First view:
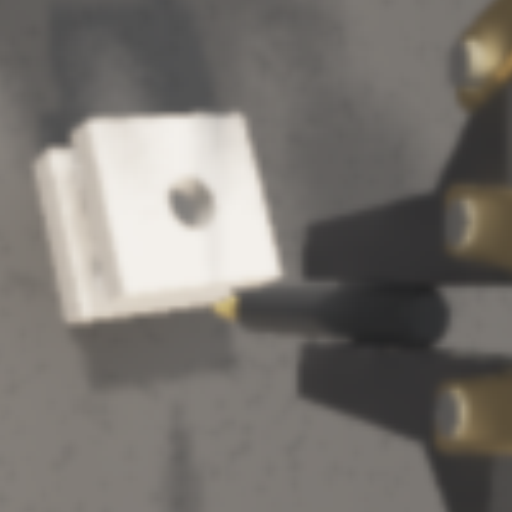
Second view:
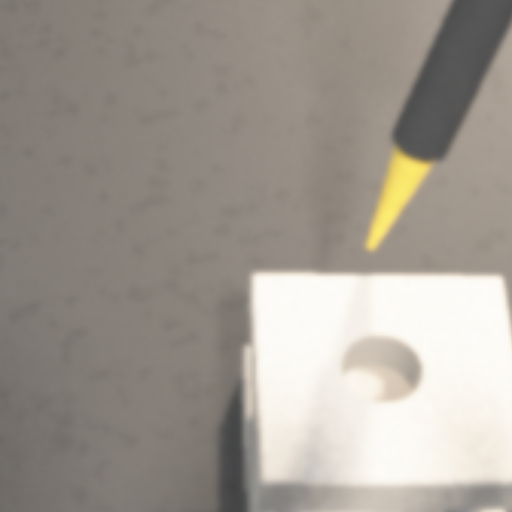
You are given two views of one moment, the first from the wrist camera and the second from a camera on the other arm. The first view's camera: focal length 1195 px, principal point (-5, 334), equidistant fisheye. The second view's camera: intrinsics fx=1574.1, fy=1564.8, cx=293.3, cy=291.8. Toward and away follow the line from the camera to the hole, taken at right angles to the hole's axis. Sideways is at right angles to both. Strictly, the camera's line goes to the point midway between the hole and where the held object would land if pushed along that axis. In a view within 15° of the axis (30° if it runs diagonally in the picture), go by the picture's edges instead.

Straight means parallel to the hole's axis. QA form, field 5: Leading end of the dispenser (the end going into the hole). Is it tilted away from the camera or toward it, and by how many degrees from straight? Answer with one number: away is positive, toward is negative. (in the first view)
17°
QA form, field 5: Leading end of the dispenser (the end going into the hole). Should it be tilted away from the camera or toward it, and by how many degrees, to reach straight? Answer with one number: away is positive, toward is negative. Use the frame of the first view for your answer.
-17°
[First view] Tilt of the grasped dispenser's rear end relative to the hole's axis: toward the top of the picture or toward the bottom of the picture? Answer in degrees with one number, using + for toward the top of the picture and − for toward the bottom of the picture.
-7
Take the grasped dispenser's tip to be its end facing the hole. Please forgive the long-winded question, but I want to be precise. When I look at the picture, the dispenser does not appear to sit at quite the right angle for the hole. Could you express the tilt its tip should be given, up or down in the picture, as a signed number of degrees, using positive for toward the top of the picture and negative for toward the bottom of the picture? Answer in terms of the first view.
-7°
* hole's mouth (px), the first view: (191, 202)
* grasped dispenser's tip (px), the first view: (216, 306)
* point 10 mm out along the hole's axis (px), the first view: (221, 186)
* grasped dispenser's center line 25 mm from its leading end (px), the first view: (270, 309)
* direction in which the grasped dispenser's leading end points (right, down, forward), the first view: [-0.17, -0.04, 0.99]
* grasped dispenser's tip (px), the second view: (370, 246)
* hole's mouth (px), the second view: (382, 368)
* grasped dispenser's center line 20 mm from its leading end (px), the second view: (425, 130)
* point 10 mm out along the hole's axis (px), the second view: (393, 323)
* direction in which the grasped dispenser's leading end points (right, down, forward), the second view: [-0.32, 0.71, 0.62]
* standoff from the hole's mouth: 0.3 mm
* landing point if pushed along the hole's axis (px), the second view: (370, 248)
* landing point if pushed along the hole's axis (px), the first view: (215, 307)
